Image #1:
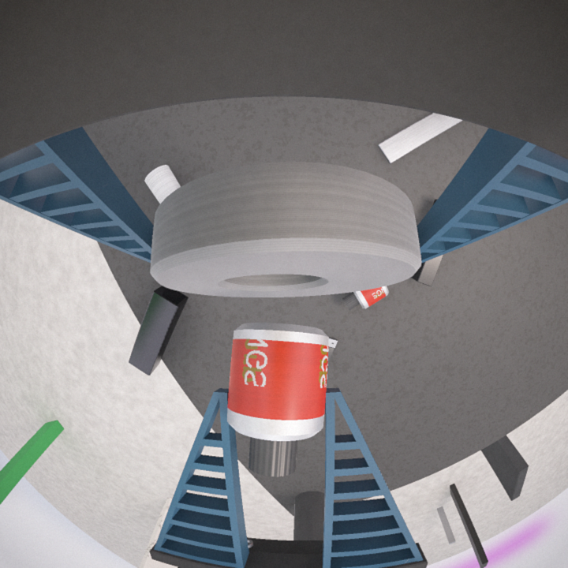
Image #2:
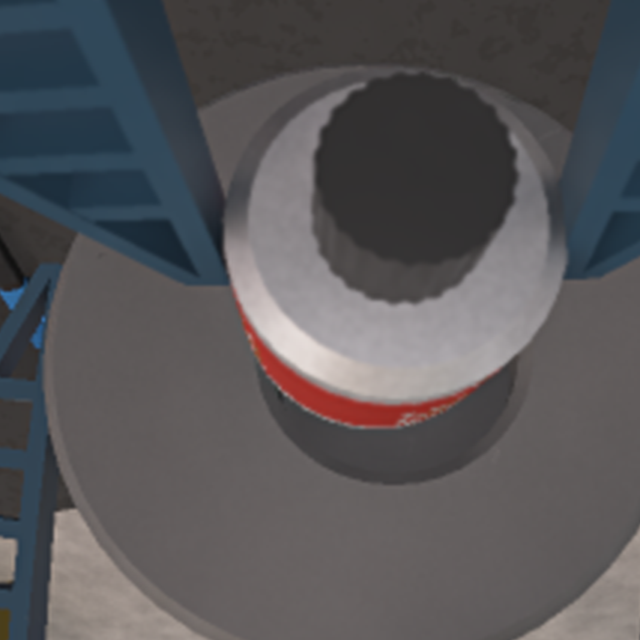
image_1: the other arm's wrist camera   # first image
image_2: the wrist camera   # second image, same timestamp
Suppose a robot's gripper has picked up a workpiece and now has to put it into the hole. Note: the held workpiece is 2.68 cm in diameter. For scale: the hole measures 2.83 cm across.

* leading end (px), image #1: (281, 328)
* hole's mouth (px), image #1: (273, 284)
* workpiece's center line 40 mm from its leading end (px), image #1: (272, 464)
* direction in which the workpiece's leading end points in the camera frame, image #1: [0.07, -0.96, 0.26]
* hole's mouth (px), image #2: (394, 347)
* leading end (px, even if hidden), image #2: (374, 299)
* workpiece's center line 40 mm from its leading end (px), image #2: (415, 171)
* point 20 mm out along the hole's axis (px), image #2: (393, 285)
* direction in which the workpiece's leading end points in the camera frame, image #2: [-0.09, 0.20, 0.98]
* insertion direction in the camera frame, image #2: [0.00, 0.32, 0.95]
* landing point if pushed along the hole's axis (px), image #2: (377, 336)
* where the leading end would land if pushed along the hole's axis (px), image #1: (280, 284)
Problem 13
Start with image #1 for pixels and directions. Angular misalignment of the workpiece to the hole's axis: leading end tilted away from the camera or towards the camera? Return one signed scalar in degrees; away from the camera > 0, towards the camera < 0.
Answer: 7
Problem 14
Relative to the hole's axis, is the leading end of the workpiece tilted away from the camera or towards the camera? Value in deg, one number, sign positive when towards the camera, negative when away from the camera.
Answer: -7
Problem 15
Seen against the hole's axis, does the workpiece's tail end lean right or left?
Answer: left
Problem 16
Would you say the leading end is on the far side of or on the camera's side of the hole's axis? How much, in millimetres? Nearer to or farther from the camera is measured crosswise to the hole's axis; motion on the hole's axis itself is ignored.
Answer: far side, 1.0 mm
